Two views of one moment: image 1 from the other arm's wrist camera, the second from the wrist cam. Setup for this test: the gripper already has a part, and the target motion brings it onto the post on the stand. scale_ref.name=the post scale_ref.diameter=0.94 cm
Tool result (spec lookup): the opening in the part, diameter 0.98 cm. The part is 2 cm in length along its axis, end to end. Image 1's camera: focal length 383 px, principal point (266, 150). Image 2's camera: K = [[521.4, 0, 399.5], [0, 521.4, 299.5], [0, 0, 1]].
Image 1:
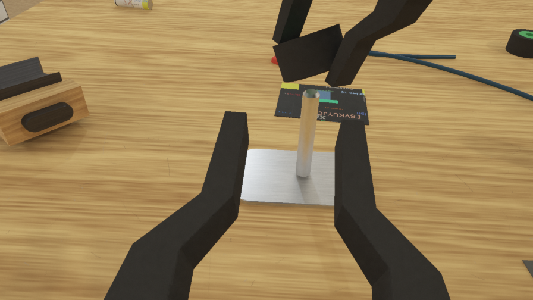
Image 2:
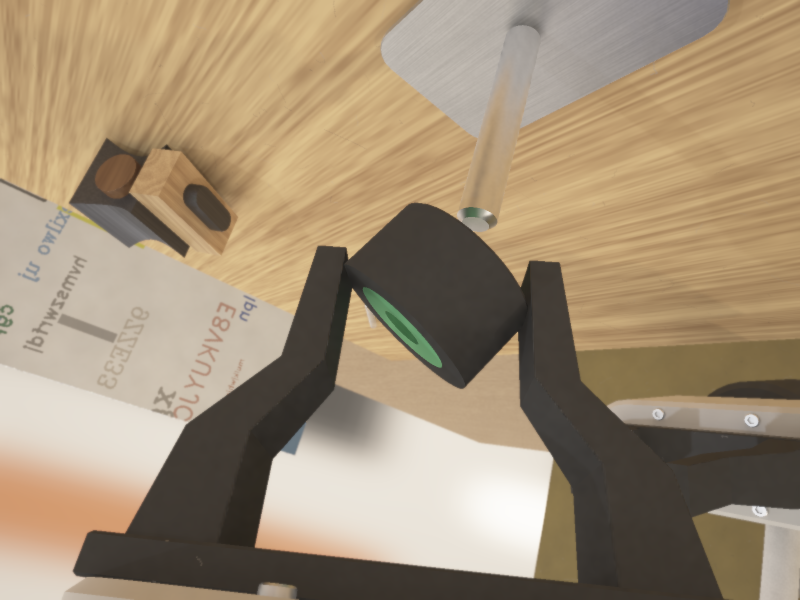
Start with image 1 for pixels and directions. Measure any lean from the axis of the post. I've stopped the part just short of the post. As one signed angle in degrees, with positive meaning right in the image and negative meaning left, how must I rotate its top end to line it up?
23°
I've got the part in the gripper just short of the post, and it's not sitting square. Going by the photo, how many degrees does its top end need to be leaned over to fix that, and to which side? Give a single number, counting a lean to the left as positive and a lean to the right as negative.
-23°
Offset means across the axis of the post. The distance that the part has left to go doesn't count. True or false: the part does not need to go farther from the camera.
True
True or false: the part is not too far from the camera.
False
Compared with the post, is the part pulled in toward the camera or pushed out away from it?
Pushed out
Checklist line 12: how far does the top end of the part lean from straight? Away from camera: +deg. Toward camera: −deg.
19°
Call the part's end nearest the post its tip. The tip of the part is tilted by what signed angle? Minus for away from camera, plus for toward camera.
+19°
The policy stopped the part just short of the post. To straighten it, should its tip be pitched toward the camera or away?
Its tip should be pitched away from the camera.
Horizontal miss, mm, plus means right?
1 mm
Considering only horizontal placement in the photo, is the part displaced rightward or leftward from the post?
It's displaced rightward.
